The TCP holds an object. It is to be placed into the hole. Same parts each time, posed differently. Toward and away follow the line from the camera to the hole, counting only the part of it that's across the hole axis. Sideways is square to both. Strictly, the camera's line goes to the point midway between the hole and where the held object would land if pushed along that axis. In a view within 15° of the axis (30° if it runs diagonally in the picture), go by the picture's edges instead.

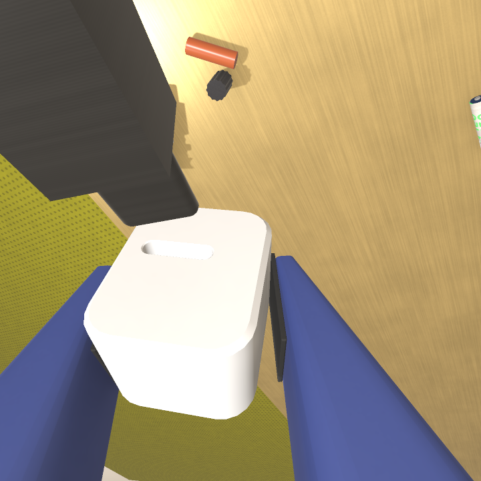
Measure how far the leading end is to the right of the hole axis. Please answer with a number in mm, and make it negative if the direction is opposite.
-1.3
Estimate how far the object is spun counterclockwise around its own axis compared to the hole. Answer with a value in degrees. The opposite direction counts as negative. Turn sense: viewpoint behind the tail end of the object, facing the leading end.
11
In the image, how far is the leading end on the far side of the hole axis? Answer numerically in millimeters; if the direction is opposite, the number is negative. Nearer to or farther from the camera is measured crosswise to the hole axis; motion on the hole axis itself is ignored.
-2.3
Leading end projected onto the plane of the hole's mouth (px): [171, 259]

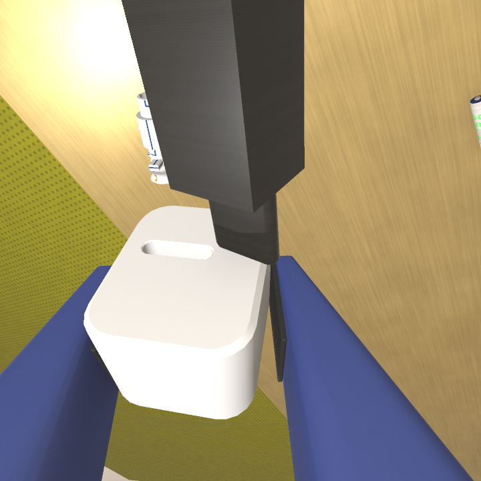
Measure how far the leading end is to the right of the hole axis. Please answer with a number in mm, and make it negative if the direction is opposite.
11.8
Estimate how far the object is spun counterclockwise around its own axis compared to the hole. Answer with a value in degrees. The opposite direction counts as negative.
-25
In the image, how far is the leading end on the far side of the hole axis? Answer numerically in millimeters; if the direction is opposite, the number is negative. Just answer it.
-4.4
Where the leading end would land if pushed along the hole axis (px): [247, 258]

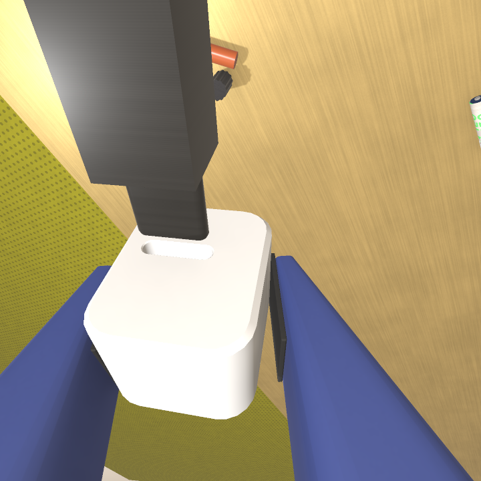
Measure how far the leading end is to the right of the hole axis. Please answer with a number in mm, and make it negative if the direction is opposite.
0.0
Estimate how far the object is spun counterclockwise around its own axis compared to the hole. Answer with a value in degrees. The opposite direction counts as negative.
0
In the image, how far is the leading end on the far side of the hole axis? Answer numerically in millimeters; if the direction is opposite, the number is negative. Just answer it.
0.0
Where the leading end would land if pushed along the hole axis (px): [177, 249]

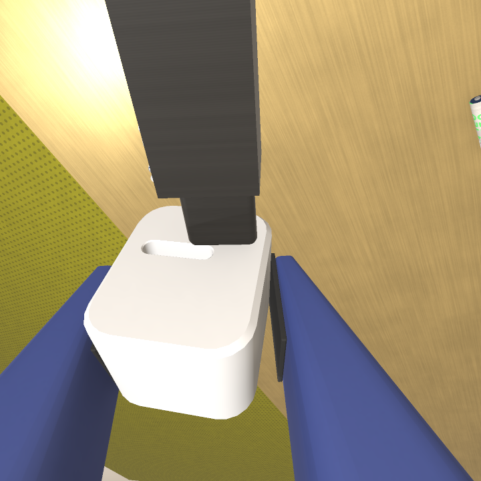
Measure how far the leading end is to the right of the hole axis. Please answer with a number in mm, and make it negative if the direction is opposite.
8.3
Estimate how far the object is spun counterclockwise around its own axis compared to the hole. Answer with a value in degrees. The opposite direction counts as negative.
6
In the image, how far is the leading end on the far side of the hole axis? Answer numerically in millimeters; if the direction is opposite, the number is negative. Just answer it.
0.2
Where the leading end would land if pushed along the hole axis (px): [223, 242]

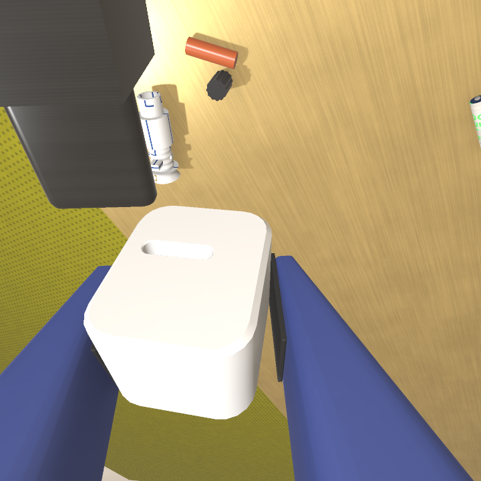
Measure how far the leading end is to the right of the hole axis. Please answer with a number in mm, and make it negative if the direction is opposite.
-7.8
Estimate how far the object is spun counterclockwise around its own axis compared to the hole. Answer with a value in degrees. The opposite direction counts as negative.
10
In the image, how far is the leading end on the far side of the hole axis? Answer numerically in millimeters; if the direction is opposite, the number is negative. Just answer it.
-10.0
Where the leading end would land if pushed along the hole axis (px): [141, 304]

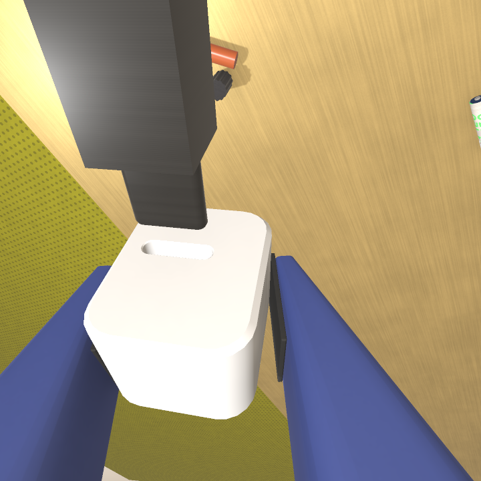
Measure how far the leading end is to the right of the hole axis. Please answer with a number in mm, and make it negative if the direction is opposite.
0.0
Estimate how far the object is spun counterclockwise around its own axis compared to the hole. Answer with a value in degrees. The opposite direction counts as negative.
0
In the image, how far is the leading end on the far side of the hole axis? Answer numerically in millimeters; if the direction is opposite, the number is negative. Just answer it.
0.0
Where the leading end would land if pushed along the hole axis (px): [177, 249]

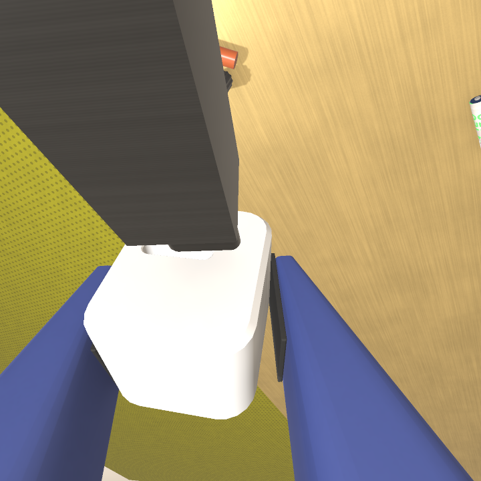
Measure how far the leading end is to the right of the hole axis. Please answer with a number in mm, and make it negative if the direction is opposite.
4.9
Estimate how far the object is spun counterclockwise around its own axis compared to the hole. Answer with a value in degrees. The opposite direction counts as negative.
8
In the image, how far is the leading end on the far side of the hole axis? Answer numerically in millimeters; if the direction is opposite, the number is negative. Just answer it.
-2.1
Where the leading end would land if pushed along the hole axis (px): [206, 252]

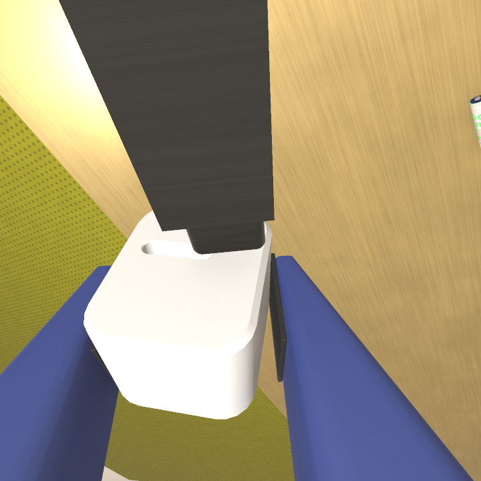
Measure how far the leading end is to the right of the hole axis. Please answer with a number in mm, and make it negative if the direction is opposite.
9.0
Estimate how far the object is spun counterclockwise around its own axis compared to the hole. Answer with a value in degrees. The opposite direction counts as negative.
12
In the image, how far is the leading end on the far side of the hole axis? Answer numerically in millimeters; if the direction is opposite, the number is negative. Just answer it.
-3.0
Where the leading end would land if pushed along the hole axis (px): [229, 254]
